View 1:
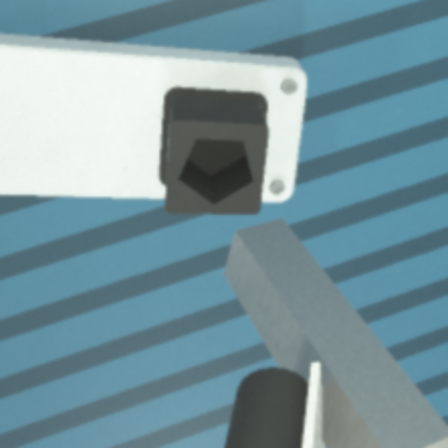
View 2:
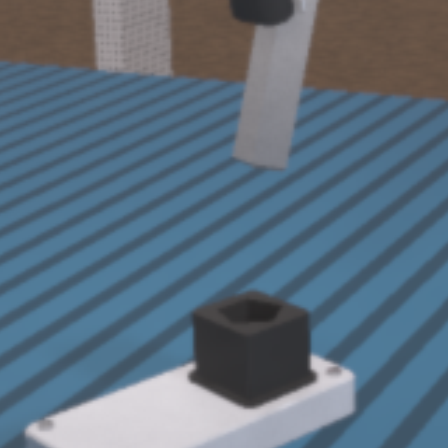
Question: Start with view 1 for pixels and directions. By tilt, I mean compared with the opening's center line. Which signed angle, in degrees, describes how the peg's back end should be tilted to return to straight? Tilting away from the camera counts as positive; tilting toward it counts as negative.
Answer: -5°
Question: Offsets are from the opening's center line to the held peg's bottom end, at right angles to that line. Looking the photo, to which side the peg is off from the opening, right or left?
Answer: Right
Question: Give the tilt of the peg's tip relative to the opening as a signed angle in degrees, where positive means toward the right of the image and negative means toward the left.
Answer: -14°
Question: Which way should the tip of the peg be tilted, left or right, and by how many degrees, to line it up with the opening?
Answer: Right, 14 degrees
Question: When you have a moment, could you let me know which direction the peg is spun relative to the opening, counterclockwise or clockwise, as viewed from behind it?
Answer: Counterclockwise
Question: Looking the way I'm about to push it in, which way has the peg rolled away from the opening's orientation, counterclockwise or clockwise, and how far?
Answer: Counterclockwise, 10°.
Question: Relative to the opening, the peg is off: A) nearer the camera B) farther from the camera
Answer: B
